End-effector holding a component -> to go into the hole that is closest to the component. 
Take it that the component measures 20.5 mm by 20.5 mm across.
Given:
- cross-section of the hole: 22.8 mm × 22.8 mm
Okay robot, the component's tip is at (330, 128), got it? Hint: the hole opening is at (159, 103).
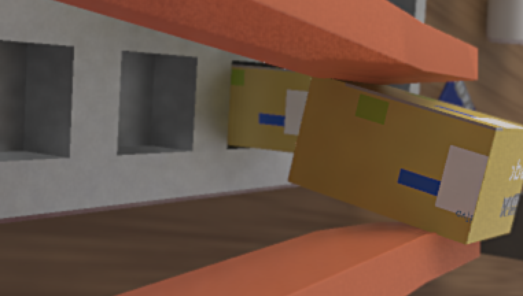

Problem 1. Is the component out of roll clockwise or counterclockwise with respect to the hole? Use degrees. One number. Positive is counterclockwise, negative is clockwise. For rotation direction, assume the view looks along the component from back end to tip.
-2
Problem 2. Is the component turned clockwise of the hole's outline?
Yes.
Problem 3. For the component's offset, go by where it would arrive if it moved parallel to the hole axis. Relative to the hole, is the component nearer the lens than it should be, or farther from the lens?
Nearer
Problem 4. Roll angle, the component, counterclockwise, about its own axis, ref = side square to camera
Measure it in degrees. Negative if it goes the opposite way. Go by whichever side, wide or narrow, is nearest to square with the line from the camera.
9
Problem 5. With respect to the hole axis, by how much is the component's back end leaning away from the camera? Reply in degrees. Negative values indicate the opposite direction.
2
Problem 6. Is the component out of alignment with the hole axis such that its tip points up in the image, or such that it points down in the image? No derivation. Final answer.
Up
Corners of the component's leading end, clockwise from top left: (312, 72), (369, 80), (346, 177), (286, 181)
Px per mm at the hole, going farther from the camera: 3.3
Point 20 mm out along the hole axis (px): (229, 111)
